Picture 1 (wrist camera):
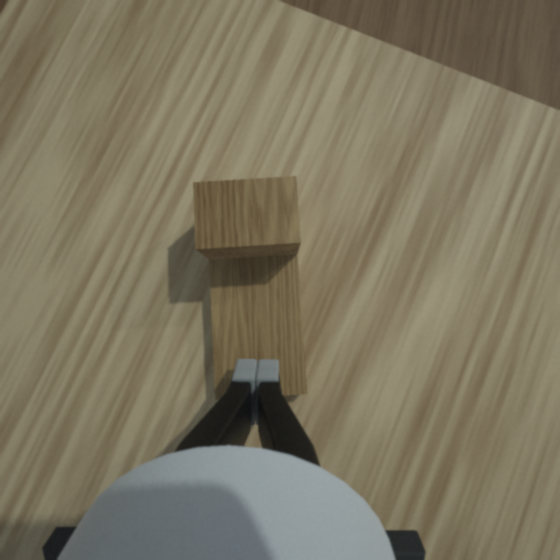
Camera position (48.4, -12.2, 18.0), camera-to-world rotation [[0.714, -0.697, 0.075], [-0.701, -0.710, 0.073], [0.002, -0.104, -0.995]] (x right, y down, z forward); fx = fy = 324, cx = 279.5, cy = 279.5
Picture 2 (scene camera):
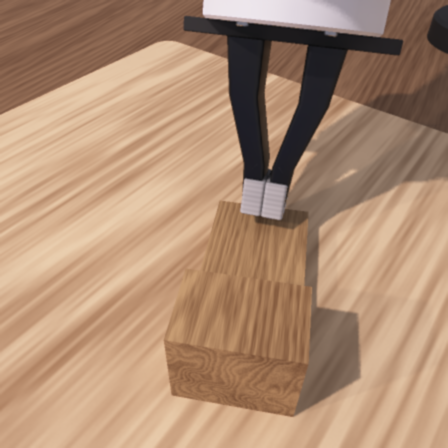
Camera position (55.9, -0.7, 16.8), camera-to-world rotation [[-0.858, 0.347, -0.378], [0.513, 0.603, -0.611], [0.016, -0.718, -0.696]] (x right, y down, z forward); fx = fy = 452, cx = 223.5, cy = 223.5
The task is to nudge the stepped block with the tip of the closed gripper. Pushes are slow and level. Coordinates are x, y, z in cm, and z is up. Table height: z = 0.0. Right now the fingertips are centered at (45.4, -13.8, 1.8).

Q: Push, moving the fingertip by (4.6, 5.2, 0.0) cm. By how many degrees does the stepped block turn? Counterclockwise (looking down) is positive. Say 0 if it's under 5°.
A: 0
